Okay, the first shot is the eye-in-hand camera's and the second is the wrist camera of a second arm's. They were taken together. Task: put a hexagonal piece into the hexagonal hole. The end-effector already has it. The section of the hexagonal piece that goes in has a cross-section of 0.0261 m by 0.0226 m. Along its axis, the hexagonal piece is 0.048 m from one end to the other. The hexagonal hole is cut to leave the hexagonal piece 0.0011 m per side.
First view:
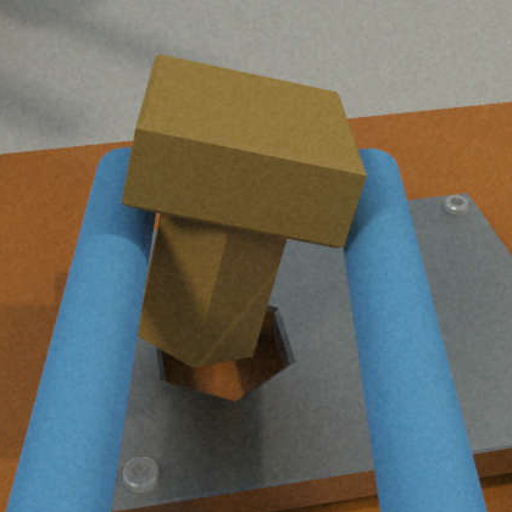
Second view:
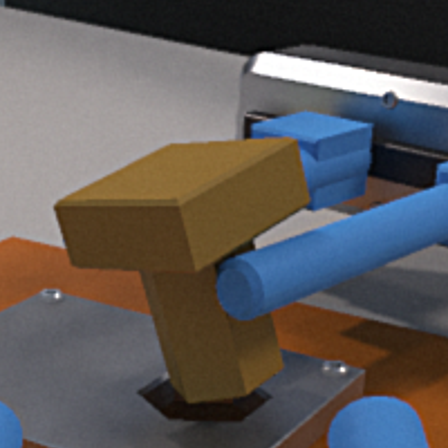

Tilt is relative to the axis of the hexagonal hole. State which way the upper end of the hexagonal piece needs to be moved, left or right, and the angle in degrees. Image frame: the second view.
Right, 16.3 degrees

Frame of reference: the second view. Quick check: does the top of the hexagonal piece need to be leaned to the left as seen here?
No.

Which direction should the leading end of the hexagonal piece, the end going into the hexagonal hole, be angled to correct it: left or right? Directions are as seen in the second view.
left

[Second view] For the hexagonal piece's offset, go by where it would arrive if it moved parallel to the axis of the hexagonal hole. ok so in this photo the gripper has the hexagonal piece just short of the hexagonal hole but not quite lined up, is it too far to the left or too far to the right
too far to the right

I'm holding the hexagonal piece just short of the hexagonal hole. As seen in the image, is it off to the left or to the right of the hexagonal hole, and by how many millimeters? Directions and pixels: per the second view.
To the right, 4.9 mm

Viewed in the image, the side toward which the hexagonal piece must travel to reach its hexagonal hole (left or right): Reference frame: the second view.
Left

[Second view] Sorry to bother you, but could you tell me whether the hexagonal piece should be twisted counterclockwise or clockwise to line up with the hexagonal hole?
Counterclockwise

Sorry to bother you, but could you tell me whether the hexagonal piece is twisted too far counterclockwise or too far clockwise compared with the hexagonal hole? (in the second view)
Clockwise

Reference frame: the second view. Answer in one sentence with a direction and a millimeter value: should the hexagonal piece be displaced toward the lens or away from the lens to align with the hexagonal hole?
It should be displaced 2.2 mm away from the lens.

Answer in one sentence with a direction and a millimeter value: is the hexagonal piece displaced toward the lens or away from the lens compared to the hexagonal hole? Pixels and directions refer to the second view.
It is displaced 2.2 mm toward the lens.

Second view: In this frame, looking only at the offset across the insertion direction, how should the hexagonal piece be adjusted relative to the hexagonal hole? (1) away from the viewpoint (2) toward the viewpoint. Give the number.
1
